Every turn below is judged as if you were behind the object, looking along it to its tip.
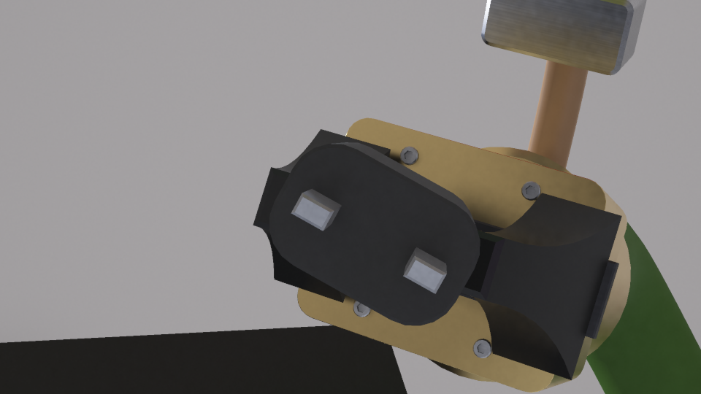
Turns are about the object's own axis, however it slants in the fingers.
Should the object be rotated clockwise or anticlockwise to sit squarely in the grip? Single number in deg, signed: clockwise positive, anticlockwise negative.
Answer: 13
